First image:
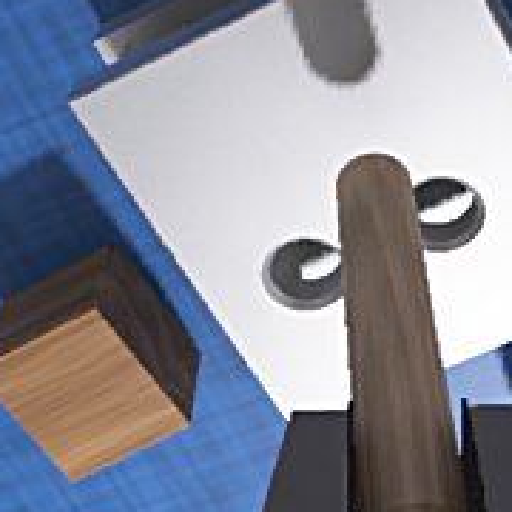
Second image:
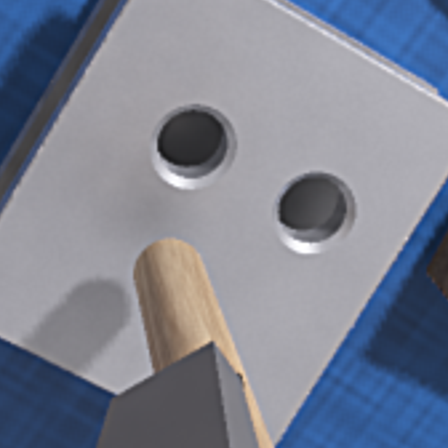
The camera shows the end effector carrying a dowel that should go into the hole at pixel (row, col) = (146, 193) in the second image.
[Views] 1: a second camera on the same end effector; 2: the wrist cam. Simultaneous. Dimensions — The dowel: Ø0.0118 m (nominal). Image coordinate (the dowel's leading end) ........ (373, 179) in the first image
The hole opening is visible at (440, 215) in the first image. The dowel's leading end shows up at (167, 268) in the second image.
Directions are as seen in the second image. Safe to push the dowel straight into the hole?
No. Swing the dowel's back end 3° further from the camera, pivoting on its tip. Shift the dowel 11.2 mm to the right and 14.6 mm nearer to the camera. Then slide it straight in.
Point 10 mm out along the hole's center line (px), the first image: (445, 249)
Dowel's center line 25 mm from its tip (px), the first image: (385, 280)
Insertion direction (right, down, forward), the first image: [0.00, -0.37, 0.93]
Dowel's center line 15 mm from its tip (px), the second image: (178, 305)
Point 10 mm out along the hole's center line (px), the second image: (201, 165)
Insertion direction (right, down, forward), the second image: [-0.11, -0.17, 0.98]
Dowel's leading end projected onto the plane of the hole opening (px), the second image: (159, 241)
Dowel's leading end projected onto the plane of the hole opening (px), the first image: (371, 141)
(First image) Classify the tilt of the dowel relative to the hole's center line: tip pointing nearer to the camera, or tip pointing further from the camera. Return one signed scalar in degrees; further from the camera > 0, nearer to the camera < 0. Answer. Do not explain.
-1
